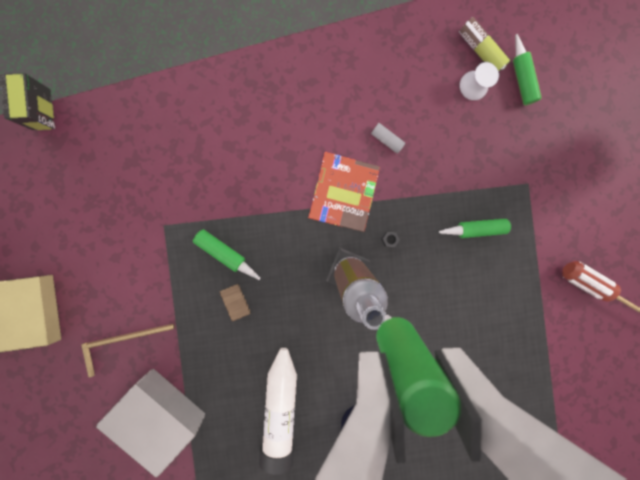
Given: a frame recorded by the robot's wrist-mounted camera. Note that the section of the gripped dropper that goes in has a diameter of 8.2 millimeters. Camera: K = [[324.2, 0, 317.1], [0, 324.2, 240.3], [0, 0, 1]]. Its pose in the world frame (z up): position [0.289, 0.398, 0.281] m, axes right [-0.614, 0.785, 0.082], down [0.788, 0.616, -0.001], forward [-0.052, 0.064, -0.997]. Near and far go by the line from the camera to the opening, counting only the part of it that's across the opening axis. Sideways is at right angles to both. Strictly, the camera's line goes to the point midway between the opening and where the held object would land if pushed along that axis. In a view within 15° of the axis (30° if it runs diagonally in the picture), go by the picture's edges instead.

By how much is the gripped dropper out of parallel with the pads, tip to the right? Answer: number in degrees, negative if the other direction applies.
-1

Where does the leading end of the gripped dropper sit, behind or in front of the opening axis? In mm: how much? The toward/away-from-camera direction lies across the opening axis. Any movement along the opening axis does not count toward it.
13.6 mm in front

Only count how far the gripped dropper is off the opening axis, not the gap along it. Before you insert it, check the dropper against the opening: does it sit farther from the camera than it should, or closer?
Closer

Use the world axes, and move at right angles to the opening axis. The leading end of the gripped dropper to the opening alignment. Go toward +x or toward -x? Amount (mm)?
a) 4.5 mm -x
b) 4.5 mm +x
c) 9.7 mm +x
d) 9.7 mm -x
c

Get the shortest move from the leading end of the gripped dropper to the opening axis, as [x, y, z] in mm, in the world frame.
[9.7, 10.7, -1.8]

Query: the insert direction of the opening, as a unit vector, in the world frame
[-0.14, -0.04, -0.99]

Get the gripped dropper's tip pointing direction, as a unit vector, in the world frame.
[-0.17, 0.04, -0.98]

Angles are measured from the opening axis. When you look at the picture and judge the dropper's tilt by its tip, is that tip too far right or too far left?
The tip is too far right.

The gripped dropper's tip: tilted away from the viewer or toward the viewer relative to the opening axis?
Away
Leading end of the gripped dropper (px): (387, 316)
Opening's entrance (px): (374, 318)
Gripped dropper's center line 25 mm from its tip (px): (398, 341)
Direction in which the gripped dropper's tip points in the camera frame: [0.06, -0.10, 0.99]
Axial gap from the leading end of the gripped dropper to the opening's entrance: 35.1 mm
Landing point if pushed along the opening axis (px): (370, 291)
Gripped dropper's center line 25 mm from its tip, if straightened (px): (404, 344)
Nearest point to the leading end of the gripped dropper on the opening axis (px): (391, 349)
